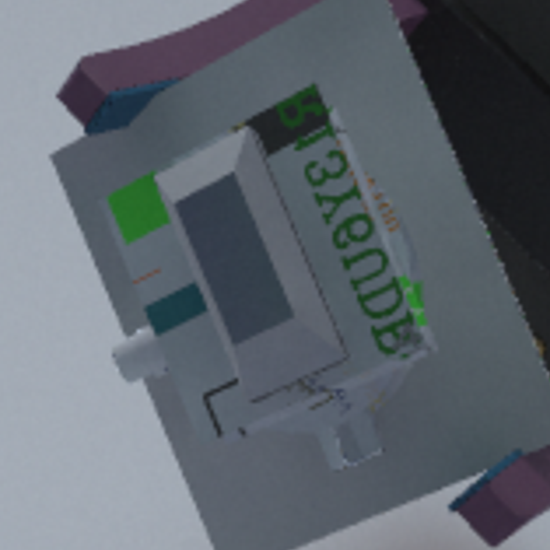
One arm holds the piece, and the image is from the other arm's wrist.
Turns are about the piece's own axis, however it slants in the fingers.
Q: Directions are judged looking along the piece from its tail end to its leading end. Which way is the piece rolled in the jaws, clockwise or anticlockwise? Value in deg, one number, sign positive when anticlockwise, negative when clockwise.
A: 20
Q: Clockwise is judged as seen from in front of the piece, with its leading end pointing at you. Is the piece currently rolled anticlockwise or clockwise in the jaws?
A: Clockwise
